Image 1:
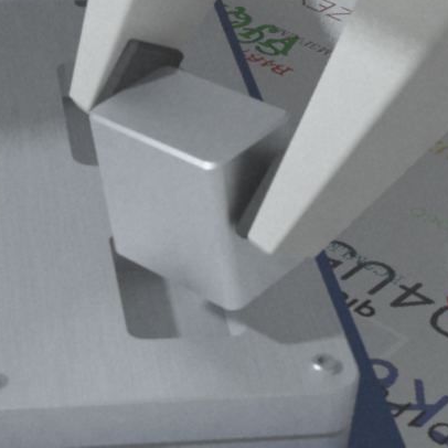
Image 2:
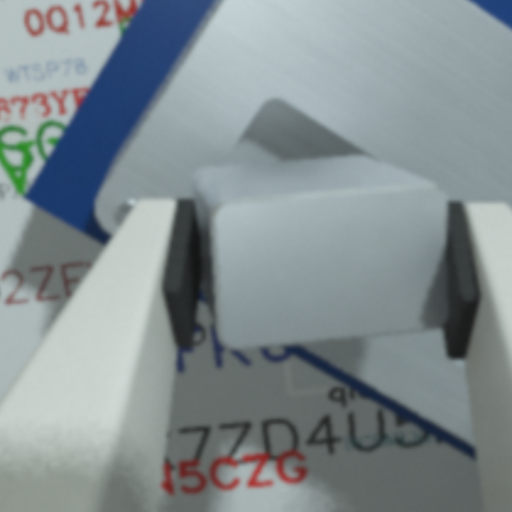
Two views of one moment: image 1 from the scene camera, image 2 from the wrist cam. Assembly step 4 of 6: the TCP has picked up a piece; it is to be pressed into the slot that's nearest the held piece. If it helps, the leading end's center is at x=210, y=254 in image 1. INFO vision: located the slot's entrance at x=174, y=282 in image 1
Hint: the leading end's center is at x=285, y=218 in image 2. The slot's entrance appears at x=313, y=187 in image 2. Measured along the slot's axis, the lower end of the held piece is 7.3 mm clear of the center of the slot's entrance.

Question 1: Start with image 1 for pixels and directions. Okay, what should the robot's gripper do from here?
Swing the piece's tail end 13° right and 3° away from the camera, pivoting on its leading end. Twist it 36° clockwise, as seen from its tail end. Move the piece 5 mm left and 2 mm away from the camera. Then guide it straight in.
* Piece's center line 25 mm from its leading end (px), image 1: x=188, y=118
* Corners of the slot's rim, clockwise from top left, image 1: x=107, y=233, x=215, y=230, x=248, y=335, x=128, y=340
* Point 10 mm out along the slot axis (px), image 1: x=180, y=229
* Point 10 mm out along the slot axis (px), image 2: x=321, y=212
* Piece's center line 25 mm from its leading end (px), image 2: x=331, y=265
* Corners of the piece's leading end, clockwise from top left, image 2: x=193, y=171, x=368, y=157, x=373, y=264, x=201, y=280
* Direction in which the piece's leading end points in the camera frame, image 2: [-0.10, -0.09, 0.99]
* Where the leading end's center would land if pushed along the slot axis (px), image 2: x=281, y=200
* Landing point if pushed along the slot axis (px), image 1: x=206, y=292
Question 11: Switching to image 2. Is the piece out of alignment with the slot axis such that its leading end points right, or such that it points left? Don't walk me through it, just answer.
Left
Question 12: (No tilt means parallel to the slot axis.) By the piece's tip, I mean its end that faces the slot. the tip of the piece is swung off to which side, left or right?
left
